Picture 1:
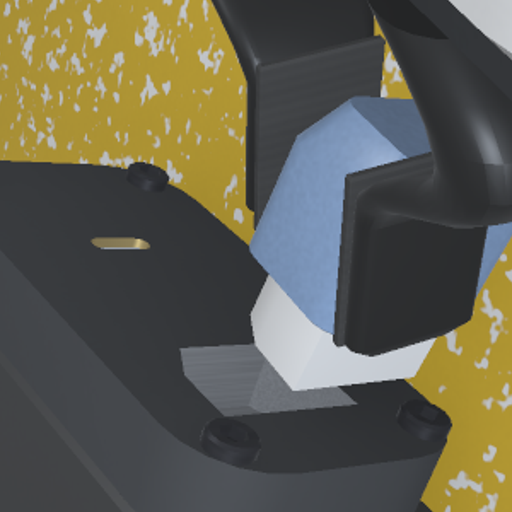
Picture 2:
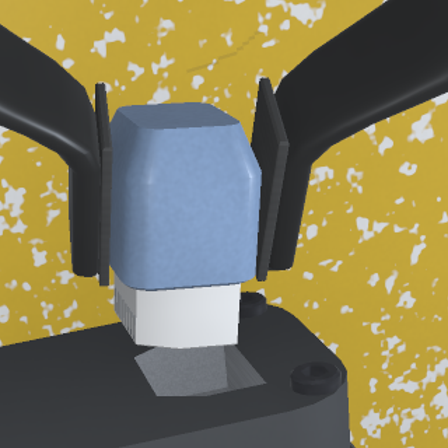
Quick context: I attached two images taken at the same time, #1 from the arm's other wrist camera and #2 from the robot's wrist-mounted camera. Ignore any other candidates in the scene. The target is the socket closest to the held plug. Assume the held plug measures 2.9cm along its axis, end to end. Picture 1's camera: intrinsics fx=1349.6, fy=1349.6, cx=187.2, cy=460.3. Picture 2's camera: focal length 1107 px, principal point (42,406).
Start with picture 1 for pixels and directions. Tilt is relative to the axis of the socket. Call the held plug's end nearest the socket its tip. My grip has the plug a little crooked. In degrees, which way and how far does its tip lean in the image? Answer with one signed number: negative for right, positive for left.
5°
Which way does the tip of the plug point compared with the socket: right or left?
Left
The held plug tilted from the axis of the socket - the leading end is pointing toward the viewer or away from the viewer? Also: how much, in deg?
Away, 6°
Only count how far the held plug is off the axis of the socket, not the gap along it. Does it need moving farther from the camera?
No.
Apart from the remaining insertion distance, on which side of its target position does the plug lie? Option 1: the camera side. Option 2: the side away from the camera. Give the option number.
2
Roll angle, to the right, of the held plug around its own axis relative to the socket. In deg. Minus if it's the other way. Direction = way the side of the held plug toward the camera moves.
1
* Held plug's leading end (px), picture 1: (322,348)
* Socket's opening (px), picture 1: (259,377)
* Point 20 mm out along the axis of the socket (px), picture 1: (316,219)
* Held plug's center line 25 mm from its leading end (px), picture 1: (415,167)
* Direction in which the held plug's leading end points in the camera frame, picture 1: [-0.34, 0.72, 0.60]
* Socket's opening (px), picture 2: (194,365)
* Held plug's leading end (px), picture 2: (170,324)
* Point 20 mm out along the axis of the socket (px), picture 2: (178,224)
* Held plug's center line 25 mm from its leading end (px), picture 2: (175,147)
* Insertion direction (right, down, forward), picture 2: [0.16, 0.89, 0.43]
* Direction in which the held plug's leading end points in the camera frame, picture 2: [0.02, 0.90, 0.43]
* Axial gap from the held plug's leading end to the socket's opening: 3 mm
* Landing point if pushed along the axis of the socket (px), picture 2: (172,342)
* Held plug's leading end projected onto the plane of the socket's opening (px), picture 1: (314,369)
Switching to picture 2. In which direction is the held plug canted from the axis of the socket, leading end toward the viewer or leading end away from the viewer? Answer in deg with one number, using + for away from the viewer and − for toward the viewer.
-1
